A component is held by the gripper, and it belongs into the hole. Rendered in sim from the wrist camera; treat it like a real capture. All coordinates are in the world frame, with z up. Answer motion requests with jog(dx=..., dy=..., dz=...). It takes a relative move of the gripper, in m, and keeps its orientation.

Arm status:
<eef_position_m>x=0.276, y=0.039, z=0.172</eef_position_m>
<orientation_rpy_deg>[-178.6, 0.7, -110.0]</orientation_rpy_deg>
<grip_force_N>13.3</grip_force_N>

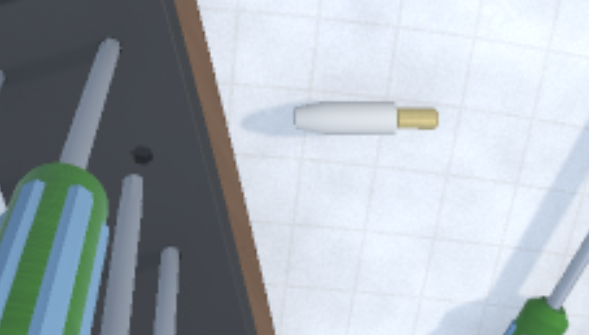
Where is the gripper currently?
x=0.276, y=0.039, z=0.172
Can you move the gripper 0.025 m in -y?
jog(dx=0.000, dy=-0.025, dz=0.000)
